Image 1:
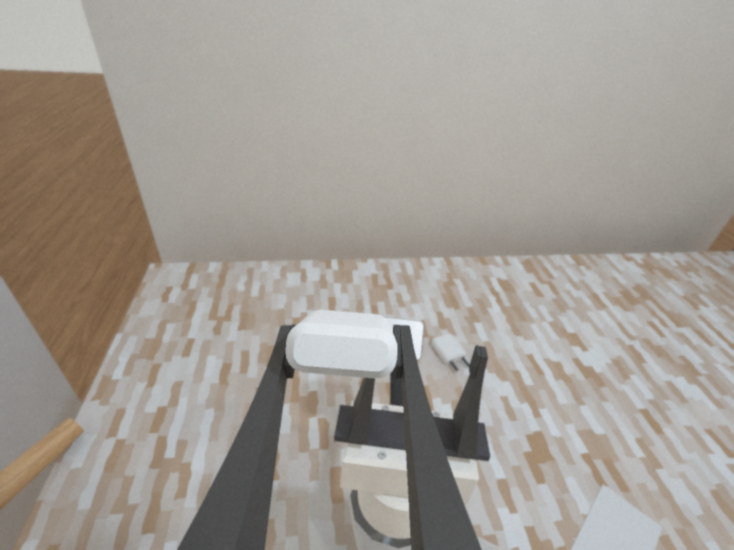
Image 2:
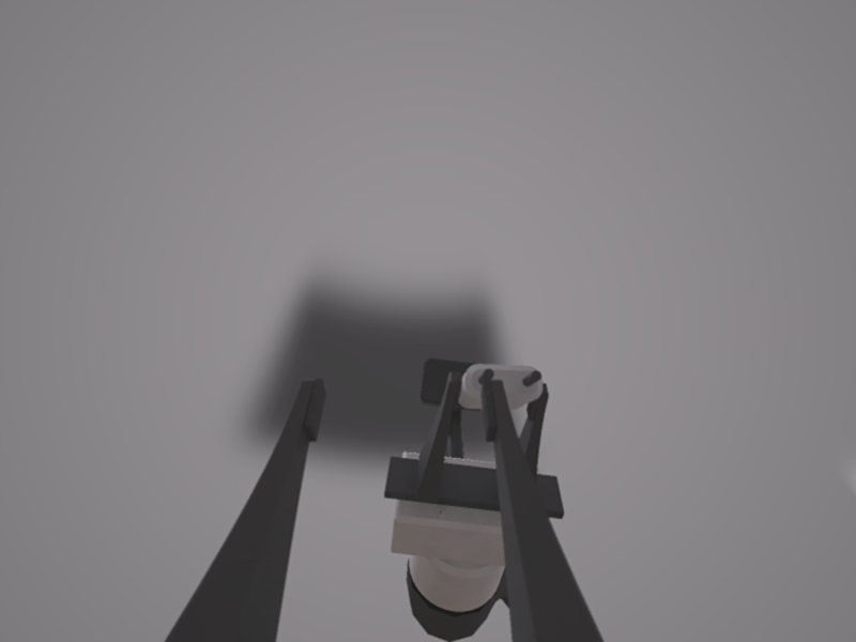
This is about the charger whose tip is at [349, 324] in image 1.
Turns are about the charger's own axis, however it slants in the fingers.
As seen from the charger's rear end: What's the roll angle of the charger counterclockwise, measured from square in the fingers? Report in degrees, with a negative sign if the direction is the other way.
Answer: -4.8
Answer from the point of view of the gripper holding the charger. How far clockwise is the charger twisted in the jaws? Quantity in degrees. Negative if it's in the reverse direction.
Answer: 4.8
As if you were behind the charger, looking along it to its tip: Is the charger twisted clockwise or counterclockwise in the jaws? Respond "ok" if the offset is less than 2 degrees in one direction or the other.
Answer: clockwise
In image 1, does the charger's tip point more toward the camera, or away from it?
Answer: away
